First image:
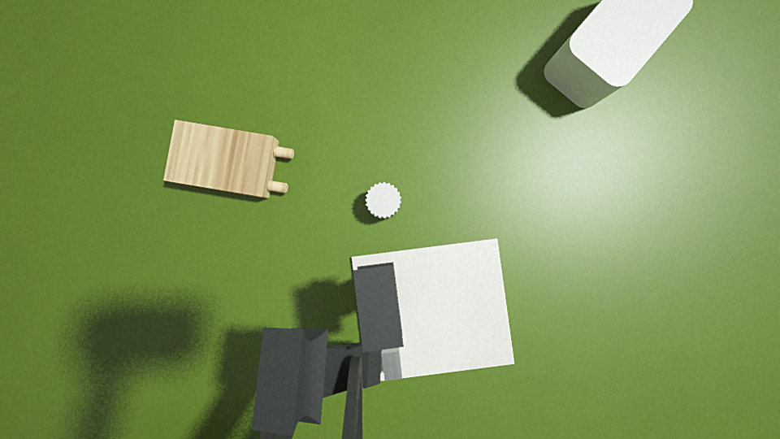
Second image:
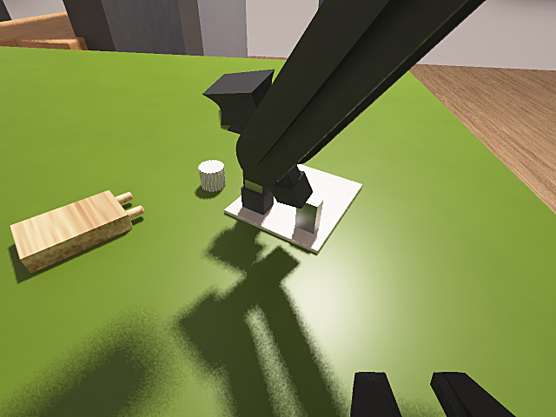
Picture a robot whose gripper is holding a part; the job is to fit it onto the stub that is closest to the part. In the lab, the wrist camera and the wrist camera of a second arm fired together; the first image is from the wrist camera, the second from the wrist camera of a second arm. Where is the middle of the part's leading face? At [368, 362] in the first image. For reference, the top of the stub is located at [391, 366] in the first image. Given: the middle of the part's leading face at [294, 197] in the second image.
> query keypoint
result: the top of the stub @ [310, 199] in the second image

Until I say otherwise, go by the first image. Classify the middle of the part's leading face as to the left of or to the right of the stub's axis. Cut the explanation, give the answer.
Left

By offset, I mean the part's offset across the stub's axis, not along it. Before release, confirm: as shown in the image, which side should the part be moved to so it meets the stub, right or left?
Right

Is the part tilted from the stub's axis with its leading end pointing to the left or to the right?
Right

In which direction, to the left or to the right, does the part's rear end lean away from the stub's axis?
Left

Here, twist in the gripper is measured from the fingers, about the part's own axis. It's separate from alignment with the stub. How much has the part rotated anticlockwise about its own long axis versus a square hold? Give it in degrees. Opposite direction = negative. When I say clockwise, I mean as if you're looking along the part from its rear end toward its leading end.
-2

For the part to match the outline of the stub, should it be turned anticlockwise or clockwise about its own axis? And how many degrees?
Anticlockwise, 7°

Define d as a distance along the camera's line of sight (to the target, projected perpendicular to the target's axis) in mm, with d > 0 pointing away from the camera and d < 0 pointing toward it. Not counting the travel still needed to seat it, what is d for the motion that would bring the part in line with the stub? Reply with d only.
2.3

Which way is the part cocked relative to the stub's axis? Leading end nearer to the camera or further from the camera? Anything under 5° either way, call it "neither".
Further

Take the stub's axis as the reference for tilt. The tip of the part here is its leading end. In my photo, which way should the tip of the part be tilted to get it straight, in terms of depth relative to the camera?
Toward the camera

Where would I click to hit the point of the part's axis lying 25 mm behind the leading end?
[340, 367]

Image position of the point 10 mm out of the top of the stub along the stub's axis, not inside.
[391, 374]

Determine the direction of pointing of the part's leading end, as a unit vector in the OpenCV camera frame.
[0.35, 0.27, 0.90]

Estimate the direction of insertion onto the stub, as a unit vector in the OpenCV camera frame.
[0.00, 0.04, 1.00]

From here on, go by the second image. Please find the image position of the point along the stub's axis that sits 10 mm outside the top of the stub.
[312, 183]

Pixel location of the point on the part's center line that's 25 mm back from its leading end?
[275, 159]

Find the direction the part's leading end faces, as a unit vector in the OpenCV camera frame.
[0.38, 0.63, 0.68]

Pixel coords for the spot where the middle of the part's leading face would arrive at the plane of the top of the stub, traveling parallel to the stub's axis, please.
[294, 205]

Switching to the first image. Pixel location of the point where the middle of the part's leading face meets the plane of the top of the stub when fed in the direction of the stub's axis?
[369, 358]
